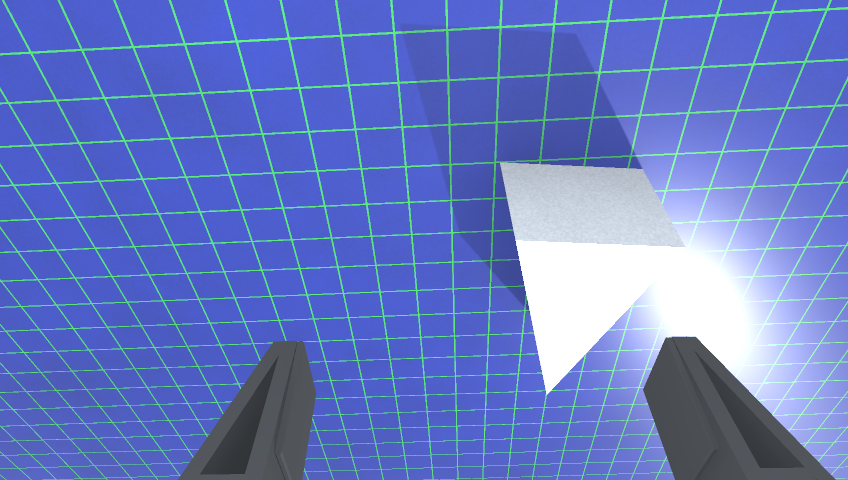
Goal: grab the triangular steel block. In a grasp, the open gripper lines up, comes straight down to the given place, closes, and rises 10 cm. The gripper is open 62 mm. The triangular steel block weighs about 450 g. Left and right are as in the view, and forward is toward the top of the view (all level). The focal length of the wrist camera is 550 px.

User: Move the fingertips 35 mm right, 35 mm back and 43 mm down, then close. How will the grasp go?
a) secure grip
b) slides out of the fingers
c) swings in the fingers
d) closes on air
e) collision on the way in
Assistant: d

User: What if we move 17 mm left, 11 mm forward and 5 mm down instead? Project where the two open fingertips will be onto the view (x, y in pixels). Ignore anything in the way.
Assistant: (207, 307) and (565, 302)

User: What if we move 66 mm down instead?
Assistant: (346, 165) and (575, 163)

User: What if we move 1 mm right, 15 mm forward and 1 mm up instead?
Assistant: (301, 316) and (683, 312)

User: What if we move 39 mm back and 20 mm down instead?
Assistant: (343, 394) and (585, 391)

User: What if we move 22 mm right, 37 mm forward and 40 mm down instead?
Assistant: (431, 78) and (754, 74)

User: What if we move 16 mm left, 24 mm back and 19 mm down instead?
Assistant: (266, 362) and (530, 359)
